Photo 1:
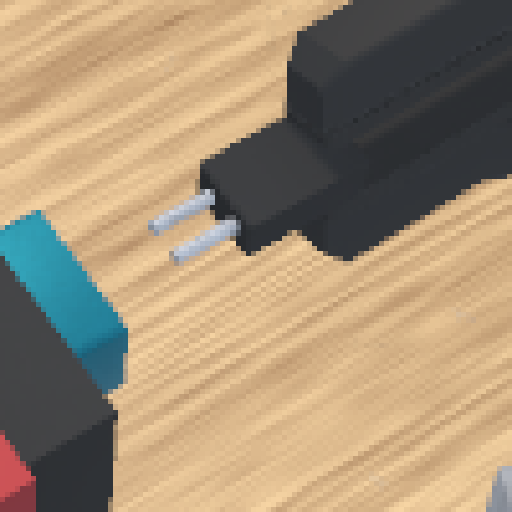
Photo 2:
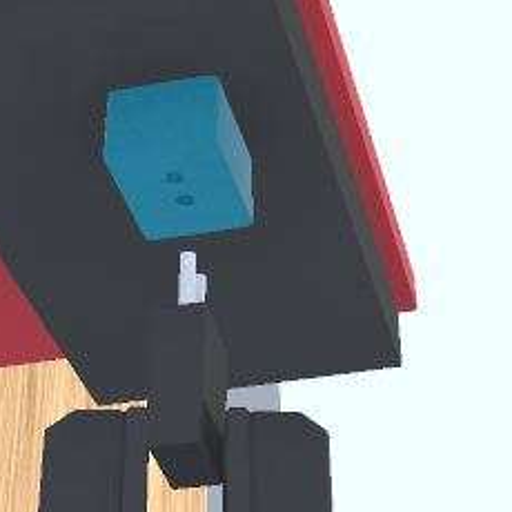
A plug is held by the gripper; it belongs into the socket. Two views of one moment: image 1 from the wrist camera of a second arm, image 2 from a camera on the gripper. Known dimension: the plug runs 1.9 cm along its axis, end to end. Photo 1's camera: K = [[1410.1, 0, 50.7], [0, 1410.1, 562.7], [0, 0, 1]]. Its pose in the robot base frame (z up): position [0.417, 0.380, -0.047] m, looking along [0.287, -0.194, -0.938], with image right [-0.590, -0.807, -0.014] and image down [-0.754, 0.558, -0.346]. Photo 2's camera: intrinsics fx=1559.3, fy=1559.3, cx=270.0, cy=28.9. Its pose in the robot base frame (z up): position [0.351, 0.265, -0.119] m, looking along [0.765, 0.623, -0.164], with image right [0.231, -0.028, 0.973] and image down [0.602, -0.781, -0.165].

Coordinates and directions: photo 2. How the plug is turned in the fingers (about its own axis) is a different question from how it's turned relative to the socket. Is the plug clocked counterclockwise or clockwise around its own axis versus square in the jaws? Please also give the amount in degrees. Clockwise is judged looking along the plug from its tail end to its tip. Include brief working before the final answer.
Across its tip, its midline runs from [186, 267] to [200, 265]
Square in the fingers, that would run from [185, 266] to [200, 267]
So it's rolled about 15° counterclockwise
Answer: Counterclockwise, 15°

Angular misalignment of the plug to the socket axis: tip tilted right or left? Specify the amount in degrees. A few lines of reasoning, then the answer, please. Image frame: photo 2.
Tip at [193, 266]
10 mm back along its center line: [189, 368]
If it were straight, that would be at [190, 368]
The difference has a component of 1.6 px left
At about 12.06 px/mm, that's 1.6 / 12.06 = 0.1 mm
Its tail end leans asin(0.1 / 10) = 1° that way, so its tip points right
Answer: Right, 1°

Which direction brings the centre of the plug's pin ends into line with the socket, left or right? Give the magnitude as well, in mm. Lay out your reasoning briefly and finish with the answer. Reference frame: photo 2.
Tip at [193, 266], socket at [179, 190]
Gap along the axis ≈ 8.4 mm
Pushed straight in, it lands at [195, 188]
Its miss has a component of 15.3 px right
Scale that way ≈ 11.0 px/mm
Offset = 15.3 / 11.0 = 1.4 mm
Answer: Left, 1.4 mm

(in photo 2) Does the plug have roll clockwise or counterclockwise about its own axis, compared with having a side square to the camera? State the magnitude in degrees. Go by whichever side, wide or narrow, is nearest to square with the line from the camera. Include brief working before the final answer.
Across its tip, its midline runs from [186, 267] to [200, 265]
Square to the camera, that would run from [185, 266] to [200, 267]
So it's rolled about 15° counterclockwise
Answer: Counterclockwise, 15°
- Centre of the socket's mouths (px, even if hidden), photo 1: [80, 298]
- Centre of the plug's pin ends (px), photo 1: [163, 243]
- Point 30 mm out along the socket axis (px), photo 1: [361, 138]
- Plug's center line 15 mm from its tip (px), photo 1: [305, 165]
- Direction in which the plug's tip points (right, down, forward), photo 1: [-0.85, 0.50, -0.18]
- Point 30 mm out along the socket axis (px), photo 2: [170, 502]
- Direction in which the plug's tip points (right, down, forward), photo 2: [0.00, -0.74, 0.68]
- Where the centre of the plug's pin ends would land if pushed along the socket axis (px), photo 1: [81, 289]

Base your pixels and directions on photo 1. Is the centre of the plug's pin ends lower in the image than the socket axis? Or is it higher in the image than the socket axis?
Higher

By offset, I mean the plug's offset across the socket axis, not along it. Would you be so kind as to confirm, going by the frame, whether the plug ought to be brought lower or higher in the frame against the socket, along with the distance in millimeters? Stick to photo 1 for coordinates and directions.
Lower, 0.6 mm

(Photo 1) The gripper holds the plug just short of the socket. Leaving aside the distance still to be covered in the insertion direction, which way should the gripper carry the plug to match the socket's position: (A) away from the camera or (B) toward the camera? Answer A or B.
A

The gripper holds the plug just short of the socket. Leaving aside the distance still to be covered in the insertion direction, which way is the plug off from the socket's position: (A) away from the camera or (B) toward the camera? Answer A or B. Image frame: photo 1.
B
